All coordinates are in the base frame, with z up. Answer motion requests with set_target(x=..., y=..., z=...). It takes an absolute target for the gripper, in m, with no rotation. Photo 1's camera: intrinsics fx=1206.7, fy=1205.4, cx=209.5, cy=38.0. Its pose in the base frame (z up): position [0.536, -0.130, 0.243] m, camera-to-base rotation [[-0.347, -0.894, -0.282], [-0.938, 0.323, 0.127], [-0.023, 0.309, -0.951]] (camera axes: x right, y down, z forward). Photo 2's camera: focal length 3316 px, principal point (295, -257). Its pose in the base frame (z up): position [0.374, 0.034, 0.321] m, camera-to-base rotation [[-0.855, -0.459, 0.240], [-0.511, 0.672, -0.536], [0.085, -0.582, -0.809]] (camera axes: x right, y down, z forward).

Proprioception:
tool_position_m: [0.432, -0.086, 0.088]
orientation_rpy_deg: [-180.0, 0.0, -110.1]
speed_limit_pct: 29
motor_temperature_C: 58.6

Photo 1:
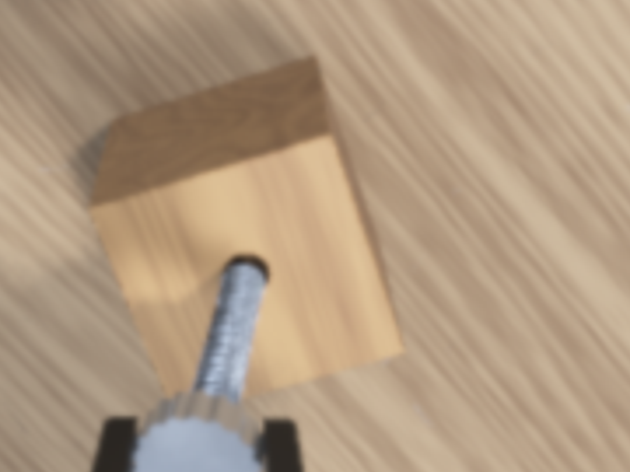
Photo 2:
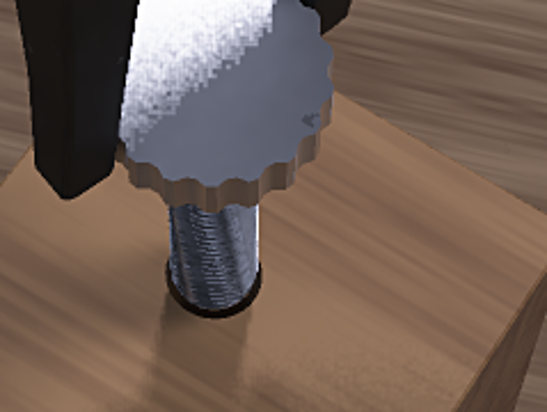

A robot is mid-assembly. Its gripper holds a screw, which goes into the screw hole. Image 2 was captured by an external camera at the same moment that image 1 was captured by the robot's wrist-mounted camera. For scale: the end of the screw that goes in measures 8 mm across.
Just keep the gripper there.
set_target(x=0.432, y=-0.086, z=0.088)

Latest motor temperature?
58.6 C
